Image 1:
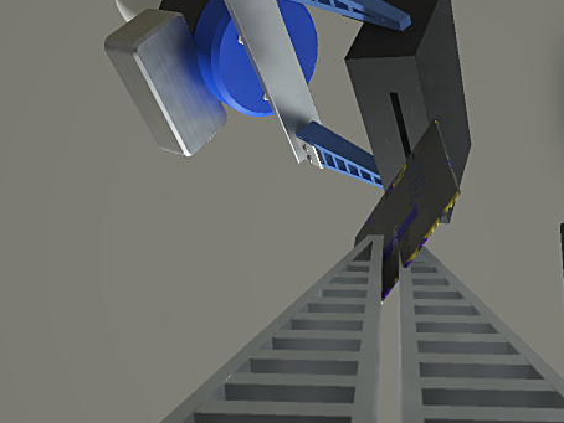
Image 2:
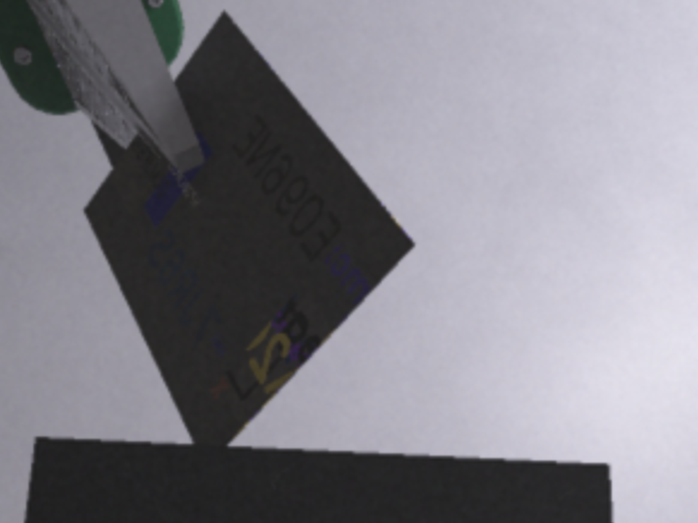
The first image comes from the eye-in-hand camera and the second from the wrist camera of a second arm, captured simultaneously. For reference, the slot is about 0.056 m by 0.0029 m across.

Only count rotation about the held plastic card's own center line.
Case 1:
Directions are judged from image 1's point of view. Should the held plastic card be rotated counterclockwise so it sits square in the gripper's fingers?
Yes
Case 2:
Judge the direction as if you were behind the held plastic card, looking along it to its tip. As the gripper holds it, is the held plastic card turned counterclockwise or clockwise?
Clockwise
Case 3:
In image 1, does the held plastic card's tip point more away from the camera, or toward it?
Away
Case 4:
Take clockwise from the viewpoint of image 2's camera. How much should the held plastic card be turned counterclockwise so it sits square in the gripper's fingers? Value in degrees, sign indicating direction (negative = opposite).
-31.6
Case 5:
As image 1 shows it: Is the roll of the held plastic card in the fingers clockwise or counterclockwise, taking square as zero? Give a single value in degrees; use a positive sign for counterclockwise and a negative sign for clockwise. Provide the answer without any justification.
-31.6
